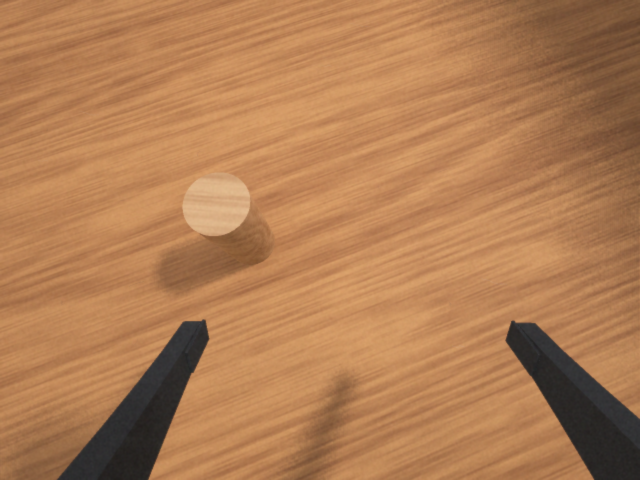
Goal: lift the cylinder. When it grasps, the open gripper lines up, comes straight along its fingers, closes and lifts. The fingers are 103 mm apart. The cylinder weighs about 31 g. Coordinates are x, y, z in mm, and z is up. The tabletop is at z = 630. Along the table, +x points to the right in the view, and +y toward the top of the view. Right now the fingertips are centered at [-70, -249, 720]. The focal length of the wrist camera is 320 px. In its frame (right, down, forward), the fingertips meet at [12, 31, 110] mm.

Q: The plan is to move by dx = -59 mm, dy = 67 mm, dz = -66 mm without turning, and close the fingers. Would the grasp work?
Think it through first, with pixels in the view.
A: Open fingertips: [159, 212] and [330, 211]
Their height above the table: 24 mm
Way in: clear.
The fingers overlap it by 49 mm from their tips.
Width at the pads: 30 mm
Once gripped, the pads press on it head-on.
Weight: about 31 g
Center of mass: [237, 226]
The pads can hold that.
Answer: Yes
